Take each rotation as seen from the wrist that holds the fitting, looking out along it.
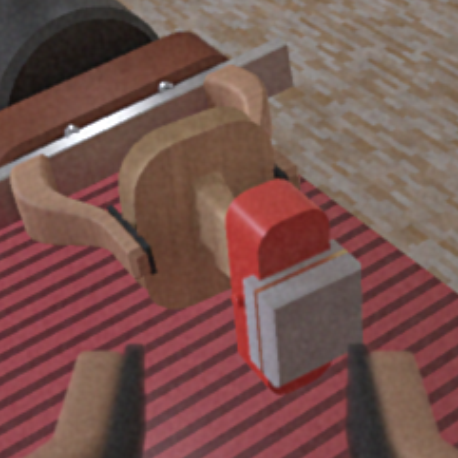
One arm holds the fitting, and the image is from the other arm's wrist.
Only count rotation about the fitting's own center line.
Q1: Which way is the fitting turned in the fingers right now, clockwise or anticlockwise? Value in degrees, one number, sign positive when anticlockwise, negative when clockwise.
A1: 5
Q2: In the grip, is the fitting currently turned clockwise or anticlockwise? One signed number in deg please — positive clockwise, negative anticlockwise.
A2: -5
